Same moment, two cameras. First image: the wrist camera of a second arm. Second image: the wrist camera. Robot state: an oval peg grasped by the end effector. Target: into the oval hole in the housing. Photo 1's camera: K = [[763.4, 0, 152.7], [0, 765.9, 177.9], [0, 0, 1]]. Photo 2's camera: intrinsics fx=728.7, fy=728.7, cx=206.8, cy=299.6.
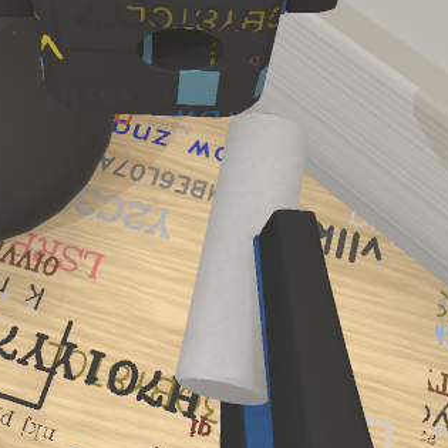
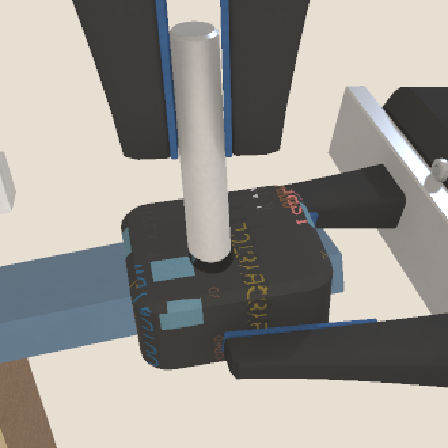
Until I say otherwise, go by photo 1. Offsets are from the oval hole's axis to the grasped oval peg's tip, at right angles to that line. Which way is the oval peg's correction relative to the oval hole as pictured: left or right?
Left
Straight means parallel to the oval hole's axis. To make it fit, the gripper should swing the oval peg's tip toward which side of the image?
Left
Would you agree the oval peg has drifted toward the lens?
No
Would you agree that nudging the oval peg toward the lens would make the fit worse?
No
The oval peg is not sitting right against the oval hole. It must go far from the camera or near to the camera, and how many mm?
Near to the camera, by 3.0 mm.
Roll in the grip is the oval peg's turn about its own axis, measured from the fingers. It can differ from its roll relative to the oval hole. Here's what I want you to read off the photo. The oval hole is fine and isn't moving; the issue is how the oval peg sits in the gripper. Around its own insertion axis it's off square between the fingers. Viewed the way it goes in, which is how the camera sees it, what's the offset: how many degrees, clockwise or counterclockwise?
10 degrees counterclockwise
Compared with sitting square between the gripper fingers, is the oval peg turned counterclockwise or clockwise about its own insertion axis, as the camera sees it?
Counterclockwise
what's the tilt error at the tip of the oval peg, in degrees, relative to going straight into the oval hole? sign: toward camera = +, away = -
-2°
